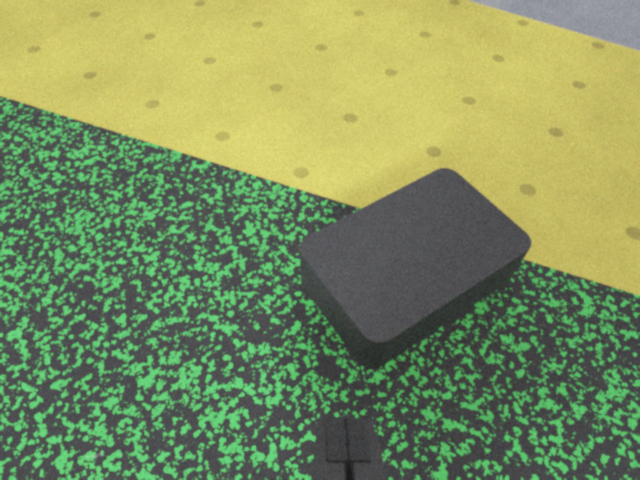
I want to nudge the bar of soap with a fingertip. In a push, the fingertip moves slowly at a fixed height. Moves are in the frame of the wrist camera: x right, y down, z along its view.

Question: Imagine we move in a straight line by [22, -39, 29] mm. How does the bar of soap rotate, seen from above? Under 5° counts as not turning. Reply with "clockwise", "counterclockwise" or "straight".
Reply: straight
